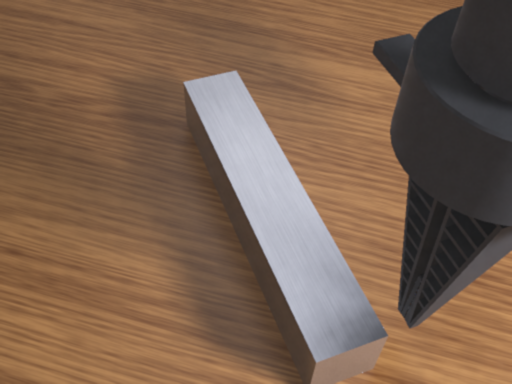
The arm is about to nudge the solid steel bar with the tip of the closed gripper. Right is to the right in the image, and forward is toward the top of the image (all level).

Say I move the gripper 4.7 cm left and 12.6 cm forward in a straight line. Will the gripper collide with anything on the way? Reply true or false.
false
